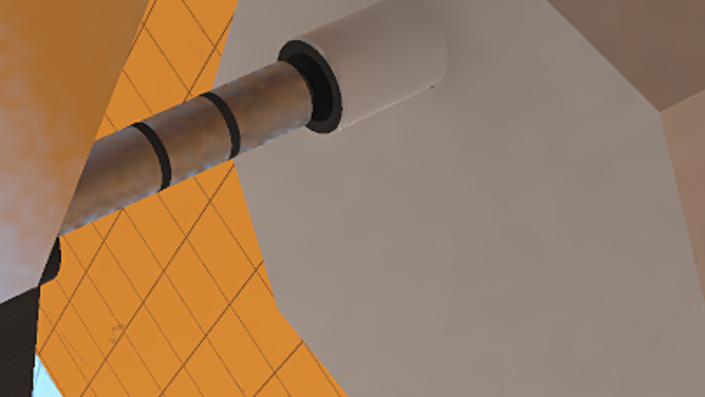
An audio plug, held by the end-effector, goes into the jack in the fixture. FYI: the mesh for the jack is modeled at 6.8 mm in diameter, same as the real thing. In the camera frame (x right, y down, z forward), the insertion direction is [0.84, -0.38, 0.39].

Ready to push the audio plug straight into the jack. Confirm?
Yes. It's lined up and straight, so push it straight in.

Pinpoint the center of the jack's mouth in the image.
(309, 87)

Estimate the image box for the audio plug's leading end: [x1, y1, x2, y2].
[282, 67, 313, 112]

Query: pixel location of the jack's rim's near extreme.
(328, 78)

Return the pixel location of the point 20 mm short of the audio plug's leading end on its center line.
(117, 170)

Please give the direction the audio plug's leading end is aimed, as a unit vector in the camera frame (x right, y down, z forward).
[0.84, -0.37, 0.38]

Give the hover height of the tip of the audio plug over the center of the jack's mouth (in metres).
0.0012 m

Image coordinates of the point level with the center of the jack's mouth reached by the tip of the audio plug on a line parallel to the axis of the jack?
(308, 85)

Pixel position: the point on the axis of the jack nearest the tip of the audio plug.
(299, 91)

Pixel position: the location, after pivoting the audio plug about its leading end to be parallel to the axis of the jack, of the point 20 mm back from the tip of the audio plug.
(118, 172)
